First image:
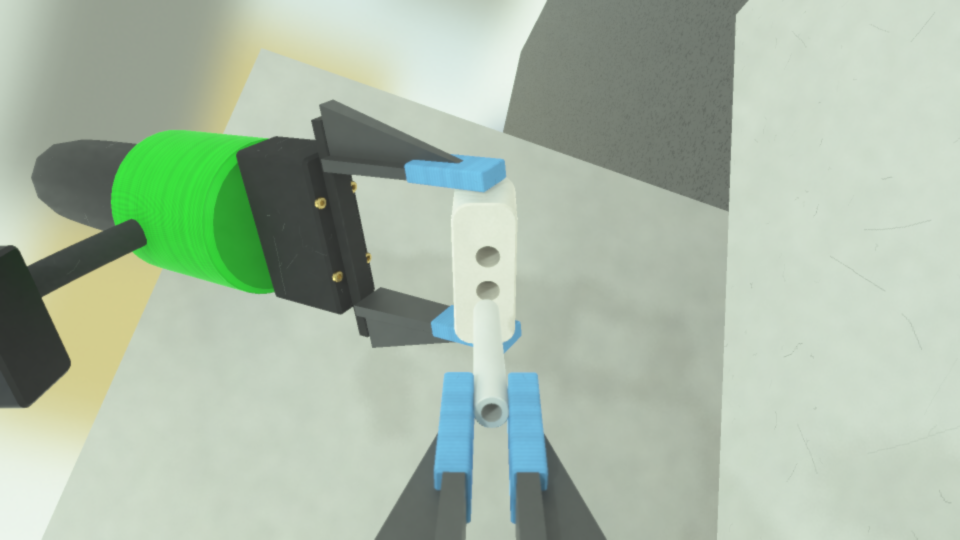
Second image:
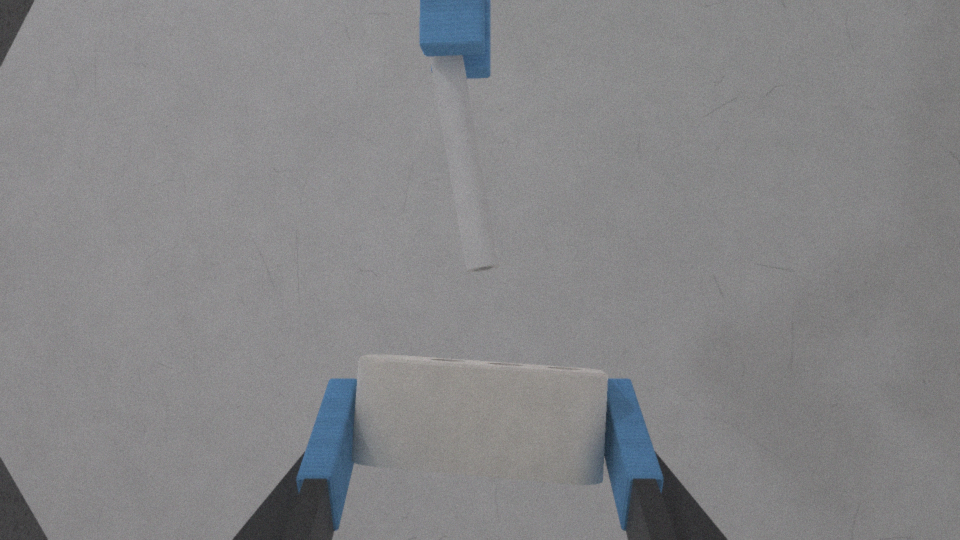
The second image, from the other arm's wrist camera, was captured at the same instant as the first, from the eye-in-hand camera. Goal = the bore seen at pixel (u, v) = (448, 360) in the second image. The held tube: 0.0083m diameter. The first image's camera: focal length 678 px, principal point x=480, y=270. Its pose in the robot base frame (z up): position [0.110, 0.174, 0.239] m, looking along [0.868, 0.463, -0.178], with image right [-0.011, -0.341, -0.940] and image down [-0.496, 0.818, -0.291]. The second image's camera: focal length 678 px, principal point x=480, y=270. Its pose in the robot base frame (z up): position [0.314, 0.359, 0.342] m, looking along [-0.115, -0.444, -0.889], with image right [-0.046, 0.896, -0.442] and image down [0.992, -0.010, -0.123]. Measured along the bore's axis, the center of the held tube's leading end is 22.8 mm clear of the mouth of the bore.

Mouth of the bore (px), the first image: x=487, y=256
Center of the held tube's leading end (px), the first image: x=486, y=311
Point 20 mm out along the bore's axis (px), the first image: x=487, y=287
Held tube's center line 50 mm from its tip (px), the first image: x=490, y=381
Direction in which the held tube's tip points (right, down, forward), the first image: [-0.01, -0.30, 0.96]
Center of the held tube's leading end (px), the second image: x=483, y=268
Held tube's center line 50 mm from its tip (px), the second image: x=449, y=77
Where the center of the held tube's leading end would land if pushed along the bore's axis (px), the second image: x=477, y=362
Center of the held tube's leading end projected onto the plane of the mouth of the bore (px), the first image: x=486, y=274

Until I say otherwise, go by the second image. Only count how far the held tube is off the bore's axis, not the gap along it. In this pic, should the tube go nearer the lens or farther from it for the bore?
Farther

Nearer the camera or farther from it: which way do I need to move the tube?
Farther from it.

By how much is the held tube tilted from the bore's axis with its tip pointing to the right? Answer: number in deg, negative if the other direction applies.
+13.5

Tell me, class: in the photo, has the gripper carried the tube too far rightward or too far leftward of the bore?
It has carried it too far rightward.

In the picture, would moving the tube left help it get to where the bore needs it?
Yes

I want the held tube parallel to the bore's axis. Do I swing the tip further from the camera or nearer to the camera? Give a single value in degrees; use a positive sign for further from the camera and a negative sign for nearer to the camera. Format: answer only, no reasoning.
+3.2

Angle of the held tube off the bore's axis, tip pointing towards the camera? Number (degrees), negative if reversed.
+3.2

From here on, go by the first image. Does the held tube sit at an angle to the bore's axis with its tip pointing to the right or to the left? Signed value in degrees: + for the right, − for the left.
-1.3

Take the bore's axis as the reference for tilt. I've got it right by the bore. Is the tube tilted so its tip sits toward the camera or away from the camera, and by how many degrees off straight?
Tip away from the camera, 13.8°
